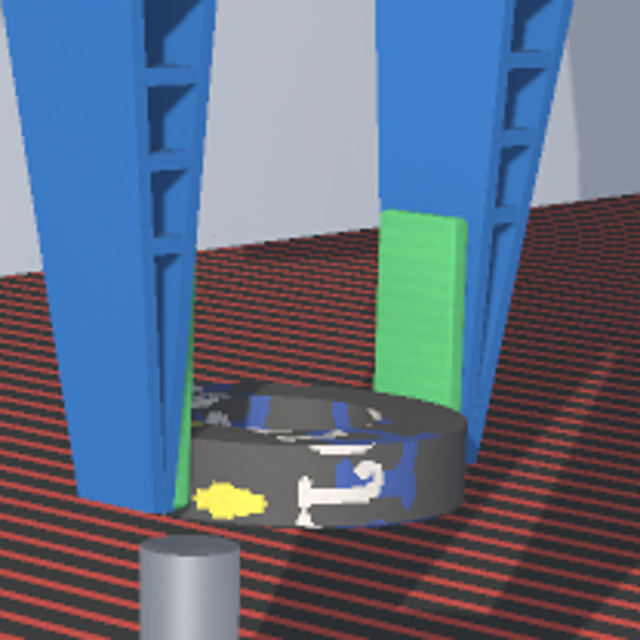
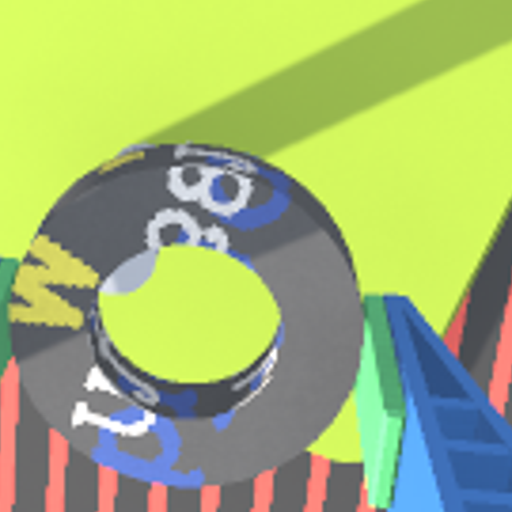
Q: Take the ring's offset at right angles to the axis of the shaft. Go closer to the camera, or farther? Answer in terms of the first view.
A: Closer.

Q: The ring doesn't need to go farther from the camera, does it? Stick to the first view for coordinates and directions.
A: No, it doesn't.

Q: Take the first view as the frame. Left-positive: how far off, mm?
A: -8 mm

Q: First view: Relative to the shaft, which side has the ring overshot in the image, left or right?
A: Right
